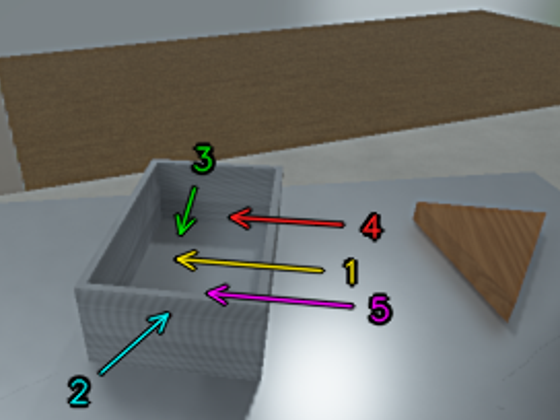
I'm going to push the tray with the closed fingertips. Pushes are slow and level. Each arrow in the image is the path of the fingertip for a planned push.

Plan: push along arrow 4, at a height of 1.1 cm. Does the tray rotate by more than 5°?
Yes
